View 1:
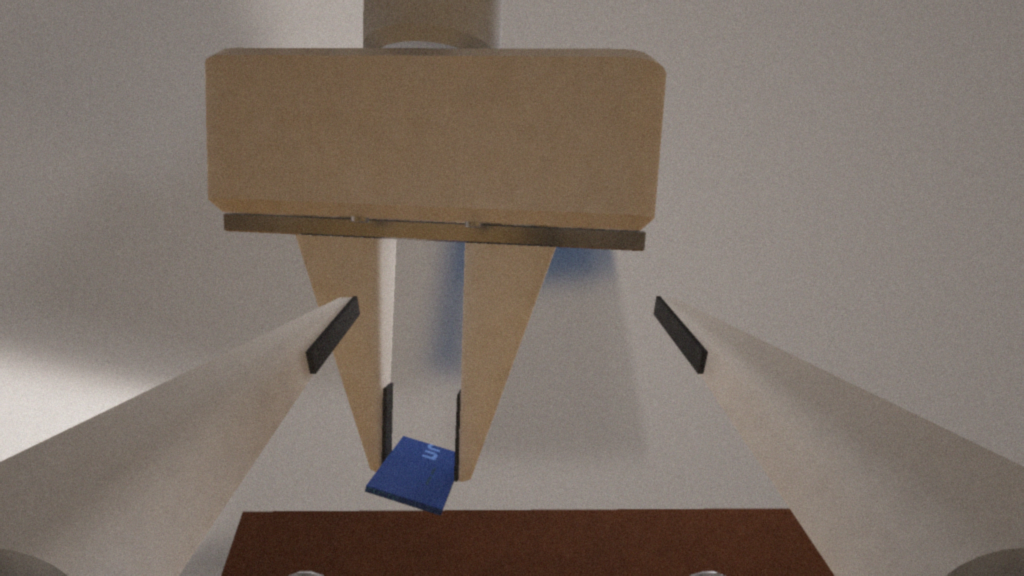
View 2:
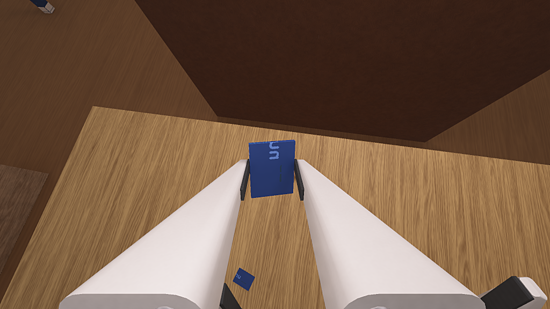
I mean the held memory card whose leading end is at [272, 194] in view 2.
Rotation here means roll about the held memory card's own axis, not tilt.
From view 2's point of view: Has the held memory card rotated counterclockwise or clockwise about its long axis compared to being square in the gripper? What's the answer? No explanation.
counterclockwise
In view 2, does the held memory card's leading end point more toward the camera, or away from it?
away
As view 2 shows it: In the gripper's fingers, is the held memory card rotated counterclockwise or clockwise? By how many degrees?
counterclockwise, 12°
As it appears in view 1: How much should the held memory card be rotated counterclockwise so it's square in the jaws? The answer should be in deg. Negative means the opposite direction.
12
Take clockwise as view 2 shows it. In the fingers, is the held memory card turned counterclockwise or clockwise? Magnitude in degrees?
counterclockwise, 12°
